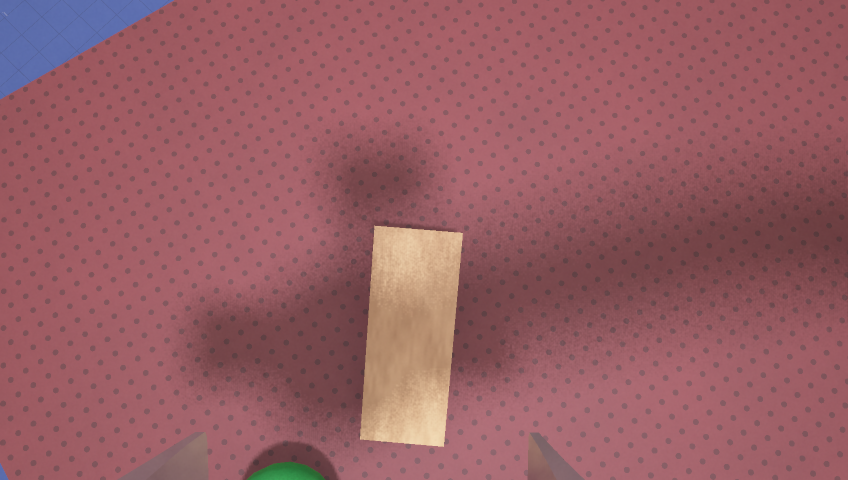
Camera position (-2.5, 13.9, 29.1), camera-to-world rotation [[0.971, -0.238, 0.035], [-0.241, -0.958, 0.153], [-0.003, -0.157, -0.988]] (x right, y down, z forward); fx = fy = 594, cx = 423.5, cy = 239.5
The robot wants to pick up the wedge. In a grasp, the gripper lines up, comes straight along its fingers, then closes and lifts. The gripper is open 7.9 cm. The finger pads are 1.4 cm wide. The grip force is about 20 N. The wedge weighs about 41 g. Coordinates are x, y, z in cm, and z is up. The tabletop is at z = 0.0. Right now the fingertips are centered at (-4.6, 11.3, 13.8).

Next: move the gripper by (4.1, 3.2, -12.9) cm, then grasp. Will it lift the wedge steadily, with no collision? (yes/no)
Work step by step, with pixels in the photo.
Open fingertips: (379, 311) and (547, 311)
Their height above the table: 1.0 cm
Way in: a finger hits the wedge at (377, 304).
Answer: no
